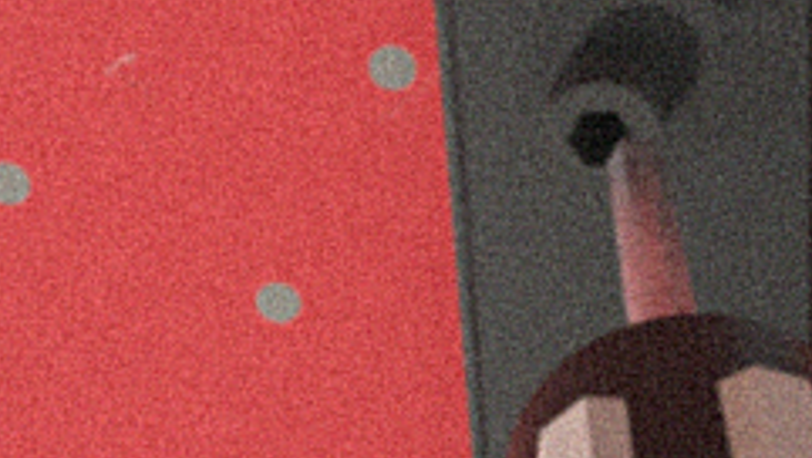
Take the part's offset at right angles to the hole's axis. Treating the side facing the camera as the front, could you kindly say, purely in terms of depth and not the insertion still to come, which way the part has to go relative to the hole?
Toward the back
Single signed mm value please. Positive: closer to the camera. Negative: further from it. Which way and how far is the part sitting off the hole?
2
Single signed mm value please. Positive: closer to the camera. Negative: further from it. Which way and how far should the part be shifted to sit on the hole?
-2
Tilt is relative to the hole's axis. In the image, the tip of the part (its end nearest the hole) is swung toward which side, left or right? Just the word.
left
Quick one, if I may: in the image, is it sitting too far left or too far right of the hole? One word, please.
right
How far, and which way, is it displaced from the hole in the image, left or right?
3 mm right
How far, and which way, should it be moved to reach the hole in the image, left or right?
3 mm left
